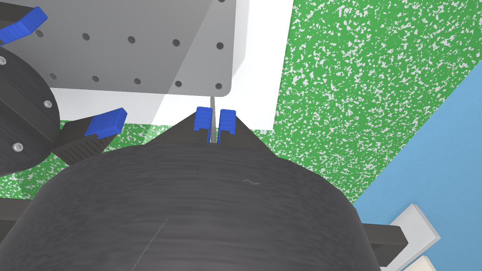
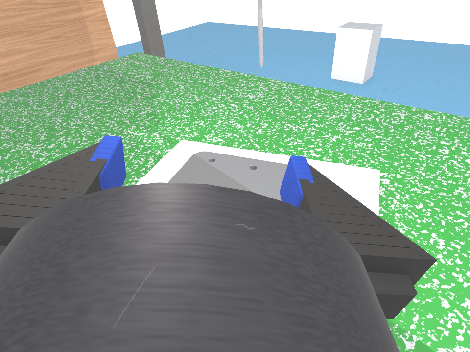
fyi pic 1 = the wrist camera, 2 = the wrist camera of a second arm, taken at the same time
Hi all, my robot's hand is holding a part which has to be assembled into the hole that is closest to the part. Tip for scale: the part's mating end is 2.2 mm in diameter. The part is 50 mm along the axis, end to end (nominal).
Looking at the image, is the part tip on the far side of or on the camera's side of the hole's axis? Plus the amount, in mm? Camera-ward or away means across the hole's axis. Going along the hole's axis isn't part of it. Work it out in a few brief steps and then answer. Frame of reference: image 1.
Image 1: tip at (212, 95), hole at (220, 46)
Image 2: tip at (261, 68), hole at (253, 167)
Let g be the gap along the axis, d the offset away from image 1's camera, and s the offset to the right in image 1
s ≈ -0.6 mm
In image 1 it looks 24.1 mm out along the axis: 0.27 g + 0.96 d + 0.01 s = 24.1
In image 2 it looks 50.0 mm out along the axis: 0.82 g - 0.25 d + 0.52 s = 50.0
Solving: g = 63.6 mm, d = 7.2 mm
So: 7.2 mm to the far side
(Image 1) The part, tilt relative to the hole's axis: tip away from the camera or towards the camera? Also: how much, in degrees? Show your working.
If it were straight, the part would be seen about 26° from end-on
It's seen about 23° from end-on
Its back end leans 26 - 23 = 3° towards the camera, so its tip points away from the camera
So: 3 deg away
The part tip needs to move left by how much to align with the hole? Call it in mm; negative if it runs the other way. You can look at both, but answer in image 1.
-0.6
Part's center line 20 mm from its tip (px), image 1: (212, 113)
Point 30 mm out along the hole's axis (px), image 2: (251, 125)
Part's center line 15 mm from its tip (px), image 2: (260, 36)
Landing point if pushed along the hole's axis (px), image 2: (262, 170)
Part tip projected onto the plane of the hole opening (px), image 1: (217, 55)
